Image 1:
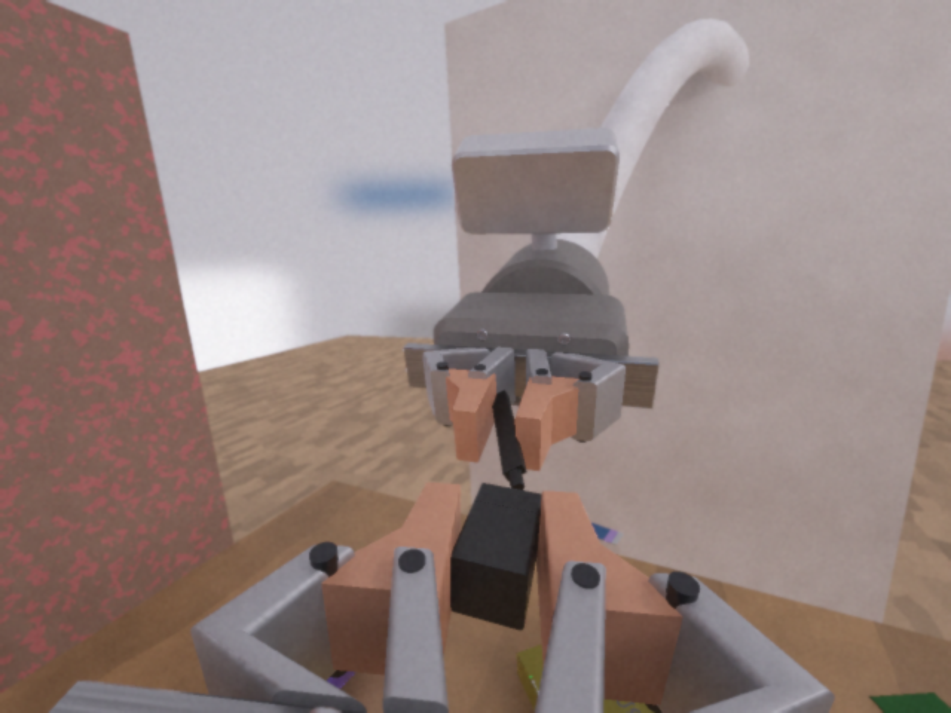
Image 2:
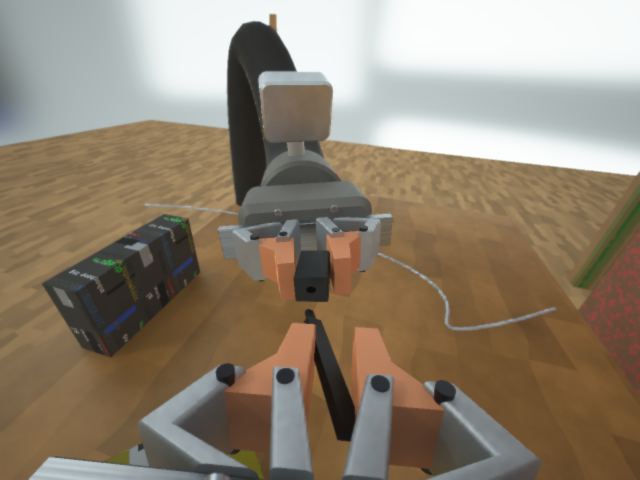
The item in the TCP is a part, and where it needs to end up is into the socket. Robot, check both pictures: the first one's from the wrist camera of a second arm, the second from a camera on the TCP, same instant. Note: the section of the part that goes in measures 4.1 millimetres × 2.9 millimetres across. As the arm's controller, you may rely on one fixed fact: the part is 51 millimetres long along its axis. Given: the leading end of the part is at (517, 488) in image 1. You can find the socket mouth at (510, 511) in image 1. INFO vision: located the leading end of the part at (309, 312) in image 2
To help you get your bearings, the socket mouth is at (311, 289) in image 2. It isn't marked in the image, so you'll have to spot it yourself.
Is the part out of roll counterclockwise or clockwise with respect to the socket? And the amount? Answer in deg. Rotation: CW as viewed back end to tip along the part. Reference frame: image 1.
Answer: 31° clockwise

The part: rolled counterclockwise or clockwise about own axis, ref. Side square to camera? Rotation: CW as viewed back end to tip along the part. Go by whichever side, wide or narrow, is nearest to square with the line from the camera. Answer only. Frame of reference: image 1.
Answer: Clockwise

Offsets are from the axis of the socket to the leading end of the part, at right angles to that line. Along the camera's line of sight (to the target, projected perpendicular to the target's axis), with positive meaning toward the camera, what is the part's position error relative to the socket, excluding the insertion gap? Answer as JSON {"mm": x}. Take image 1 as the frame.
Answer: {"mm": -2.3}

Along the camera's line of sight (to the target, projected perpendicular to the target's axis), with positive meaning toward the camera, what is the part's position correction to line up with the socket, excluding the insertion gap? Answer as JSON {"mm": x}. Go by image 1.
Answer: {"mm": 2.3}

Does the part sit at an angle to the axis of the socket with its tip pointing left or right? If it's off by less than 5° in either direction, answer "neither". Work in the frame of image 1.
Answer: Right

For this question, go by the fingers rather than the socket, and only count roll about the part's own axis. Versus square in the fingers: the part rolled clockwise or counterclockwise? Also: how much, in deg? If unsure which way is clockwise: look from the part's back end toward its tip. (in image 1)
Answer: 27° clockwise
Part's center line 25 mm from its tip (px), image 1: (507, 435)
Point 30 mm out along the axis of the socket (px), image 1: (529, 447)
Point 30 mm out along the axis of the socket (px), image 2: (302, 341)
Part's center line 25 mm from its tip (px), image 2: (324, 356)
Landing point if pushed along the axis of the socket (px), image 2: (312, 293)
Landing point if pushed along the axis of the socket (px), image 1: (508, 518)
